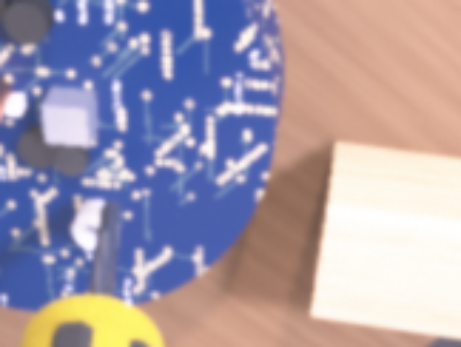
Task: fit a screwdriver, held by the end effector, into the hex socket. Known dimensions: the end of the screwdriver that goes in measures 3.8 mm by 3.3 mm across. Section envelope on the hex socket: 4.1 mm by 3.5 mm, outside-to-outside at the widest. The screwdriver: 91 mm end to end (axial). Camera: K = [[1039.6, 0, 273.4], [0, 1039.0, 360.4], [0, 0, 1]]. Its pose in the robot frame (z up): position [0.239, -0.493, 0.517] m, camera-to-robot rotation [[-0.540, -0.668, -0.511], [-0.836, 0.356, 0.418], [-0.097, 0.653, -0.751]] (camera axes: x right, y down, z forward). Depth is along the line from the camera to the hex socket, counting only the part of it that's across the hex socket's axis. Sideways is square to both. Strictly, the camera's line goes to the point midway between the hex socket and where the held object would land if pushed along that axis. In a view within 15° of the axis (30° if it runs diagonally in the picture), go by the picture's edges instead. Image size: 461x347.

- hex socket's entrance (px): (91, 234)
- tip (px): (111, 209)
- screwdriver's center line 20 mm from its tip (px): (102, 277)
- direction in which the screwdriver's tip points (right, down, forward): [-0.06, -0.63, 0.77]
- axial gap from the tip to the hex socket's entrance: 0.3 cm
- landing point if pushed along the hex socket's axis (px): (115, 197)
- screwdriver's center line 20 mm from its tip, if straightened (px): (83, 280)
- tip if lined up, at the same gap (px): (86, 245)

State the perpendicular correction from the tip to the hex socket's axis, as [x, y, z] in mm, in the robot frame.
[-3.7, 8.4, 0.0]

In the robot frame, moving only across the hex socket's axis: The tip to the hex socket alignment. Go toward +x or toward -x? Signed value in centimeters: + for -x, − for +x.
+0.4

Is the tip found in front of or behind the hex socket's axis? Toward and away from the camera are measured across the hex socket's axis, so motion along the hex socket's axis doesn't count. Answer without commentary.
in front

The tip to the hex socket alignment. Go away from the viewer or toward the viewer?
away

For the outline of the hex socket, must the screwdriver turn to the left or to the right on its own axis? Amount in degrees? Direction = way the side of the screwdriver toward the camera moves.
Unclear from this view: probably between 15.0 degrees left and 24.0 degrees right. A closer look or another angle would help.

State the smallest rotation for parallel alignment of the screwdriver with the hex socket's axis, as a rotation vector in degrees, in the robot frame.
[-8, 3, 0]

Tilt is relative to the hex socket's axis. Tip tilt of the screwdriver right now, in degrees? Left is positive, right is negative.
+7.2°

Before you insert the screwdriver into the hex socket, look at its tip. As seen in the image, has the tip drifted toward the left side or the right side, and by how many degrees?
The left side, 7.2 degrees

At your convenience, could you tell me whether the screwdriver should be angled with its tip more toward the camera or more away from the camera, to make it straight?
Toward

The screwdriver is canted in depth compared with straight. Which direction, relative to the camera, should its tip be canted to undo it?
Toward the camera

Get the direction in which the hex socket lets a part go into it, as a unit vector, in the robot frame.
[0.00, 0.00, -1.00]
